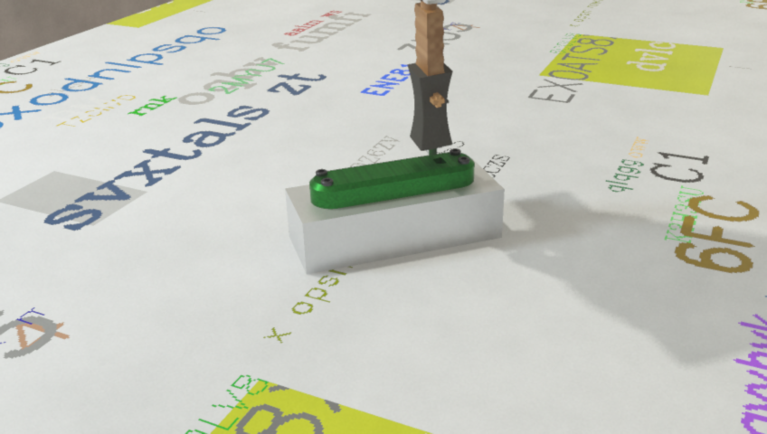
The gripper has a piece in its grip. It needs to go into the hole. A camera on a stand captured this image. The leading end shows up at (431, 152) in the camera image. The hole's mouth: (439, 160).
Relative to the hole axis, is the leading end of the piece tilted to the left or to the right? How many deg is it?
1° right
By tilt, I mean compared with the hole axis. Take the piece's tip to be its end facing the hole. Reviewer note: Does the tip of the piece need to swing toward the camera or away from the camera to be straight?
The tip needs to swing 6° toward the camera.
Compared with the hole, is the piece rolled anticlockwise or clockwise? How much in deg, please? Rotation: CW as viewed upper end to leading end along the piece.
Can't tell exactly from this view: somewhere between 27° clockwise and 8° anticlockwise. A closer look or another angle would help.
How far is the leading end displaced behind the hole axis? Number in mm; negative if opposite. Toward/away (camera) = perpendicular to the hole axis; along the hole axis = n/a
+4
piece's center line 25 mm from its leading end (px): (430, 91)
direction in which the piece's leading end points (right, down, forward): [0.05, 0.83, 0.55]
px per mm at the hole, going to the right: 2.7
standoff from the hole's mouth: 1 mm
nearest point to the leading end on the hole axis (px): (439, 157)
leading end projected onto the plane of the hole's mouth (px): (431, 156)
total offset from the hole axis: 5 mm
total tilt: 6°
